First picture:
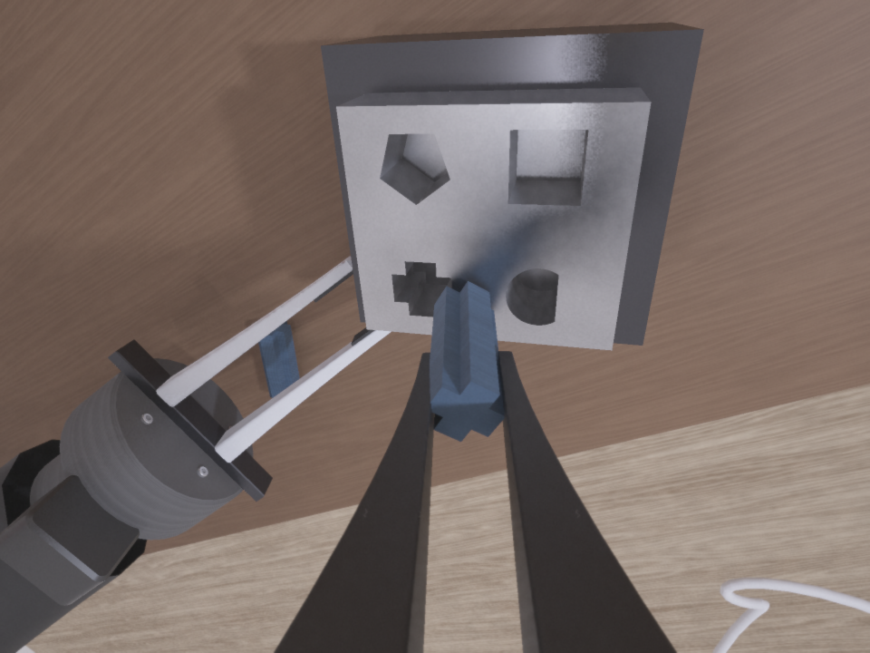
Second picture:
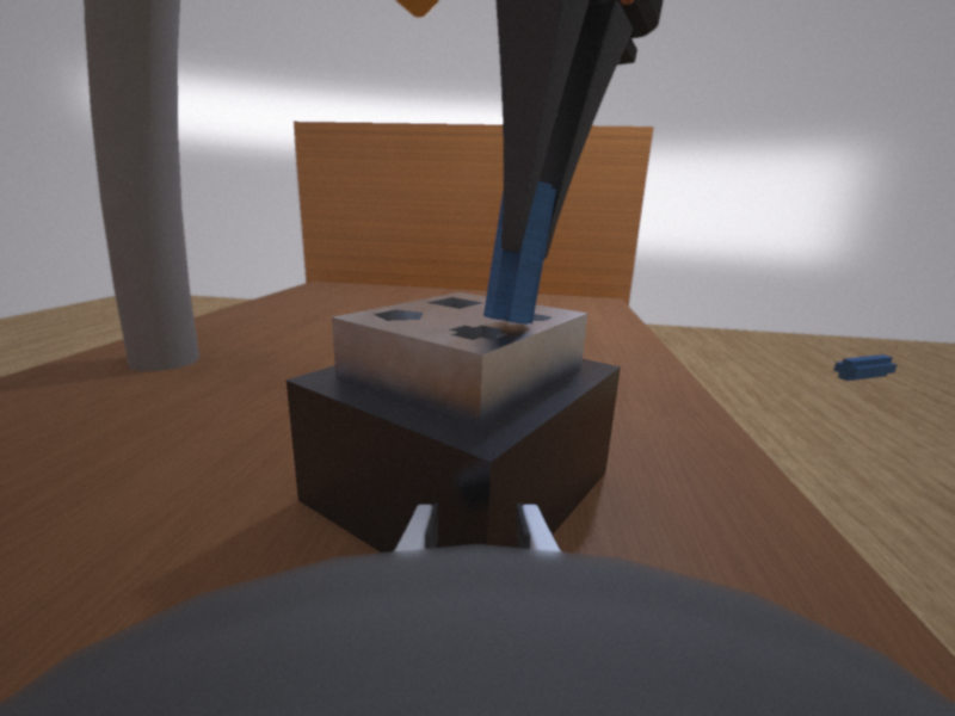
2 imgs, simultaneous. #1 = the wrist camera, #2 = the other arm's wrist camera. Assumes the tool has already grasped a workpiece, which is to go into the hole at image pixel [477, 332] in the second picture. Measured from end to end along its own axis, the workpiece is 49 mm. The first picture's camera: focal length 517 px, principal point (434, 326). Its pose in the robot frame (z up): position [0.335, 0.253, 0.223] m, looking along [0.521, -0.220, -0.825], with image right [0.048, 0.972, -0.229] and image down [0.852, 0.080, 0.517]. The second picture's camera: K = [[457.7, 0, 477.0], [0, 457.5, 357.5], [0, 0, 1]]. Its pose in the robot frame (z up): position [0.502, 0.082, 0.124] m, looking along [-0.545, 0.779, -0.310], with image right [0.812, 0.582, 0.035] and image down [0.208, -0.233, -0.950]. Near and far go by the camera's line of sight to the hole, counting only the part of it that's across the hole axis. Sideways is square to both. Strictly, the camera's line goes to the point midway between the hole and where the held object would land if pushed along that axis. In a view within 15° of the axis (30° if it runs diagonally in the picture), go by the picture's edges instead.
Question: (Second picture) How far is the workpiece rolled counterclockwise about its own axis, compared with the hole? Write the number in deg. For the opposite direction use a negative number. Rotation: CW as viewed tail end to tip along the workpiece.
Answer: -32
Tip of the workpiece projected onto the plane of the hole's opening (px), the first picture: (465, 303)
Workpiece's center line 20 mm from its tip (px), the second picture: (516, 266)
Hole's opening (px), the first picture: (422, 290)
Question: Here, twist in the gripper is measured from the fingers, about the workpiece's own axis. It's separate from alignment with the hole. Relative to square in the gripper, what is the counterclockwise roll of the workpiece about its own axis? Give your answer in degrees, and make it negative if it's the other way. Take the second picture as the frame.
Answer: -32
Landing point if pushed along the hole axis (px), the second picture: (507, 326)
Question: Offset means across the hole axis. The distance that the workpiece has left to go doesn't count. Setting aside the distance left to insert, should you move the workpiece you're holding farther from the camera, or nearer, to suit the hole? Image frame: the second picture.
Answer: Nearer
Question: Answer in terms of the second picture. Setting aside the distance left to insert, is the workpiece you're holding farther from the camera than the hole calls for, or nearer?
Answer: Farther
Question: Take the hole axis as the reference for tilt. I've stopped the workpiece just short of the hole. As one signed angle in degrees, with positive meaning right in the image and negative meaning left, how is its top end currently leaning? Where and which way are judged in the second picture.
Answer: 6°
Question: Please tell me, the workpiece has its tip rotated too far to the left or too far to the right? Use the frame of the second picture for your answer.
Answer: Too far to the left.
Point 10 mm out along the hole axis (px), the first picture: (413, 305)
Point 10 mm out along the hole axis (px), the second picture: (478, 304)
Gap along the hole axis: 3 mm
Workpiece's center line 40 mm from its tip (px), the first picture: (465, 388)
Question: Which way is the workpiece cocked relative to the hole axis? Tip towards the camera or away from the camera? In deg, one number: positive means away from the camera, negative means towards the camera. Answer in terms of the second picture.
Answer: -9
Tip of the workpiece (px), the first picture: (464, 307)
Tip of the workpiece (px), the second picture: (507, 320)
